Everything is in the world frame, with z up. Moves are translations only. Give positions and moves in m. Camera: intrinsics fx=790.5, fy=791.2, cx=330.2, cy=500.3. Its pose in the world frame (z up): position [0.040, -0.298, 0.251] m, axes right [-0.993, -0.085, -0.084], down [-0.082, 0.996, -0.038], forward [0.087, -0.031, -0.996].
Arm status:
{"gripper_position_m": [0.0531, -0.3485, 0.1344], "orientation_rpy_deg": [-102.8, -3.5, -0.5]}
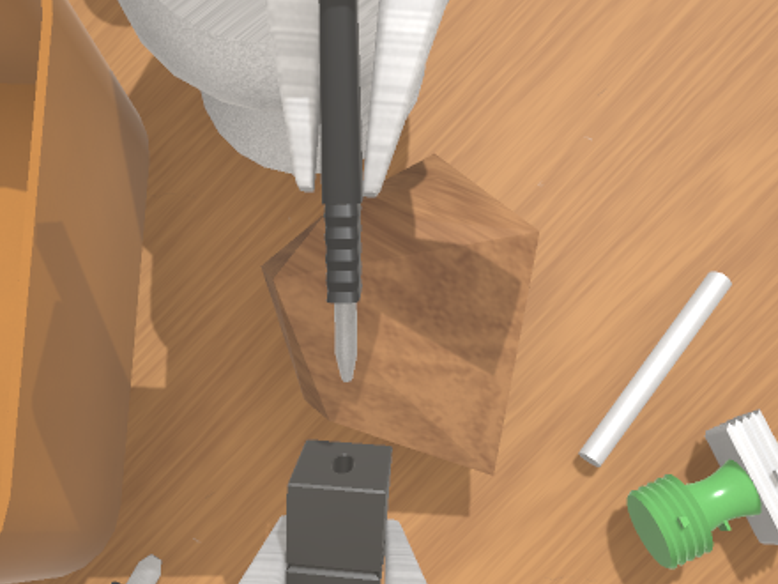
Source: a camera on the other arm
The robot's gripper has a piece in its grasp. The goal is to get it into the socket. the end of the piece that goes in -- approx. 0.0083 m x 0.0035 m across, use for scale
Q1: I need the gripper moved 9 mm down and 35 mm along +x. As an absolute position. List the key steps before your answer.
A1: Now at [0.0531, -0.3485, 0.1344]
Move by [0.0350, 0.0000, -0.0090]
x: 0.0531 + 0.0350 = 0.0881
y: -0.3485 + 0.0000 = -0.3485
z: 0.1344 - 0.0090 = 0.1254
Answer: [0.0881, -0.3485, 0.1254]
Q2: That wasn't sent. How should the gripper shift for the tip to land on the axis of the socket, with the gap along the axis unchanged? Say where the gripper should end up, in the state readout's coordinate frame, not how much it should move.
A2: [0.0531, -0.3485, 0.1344]
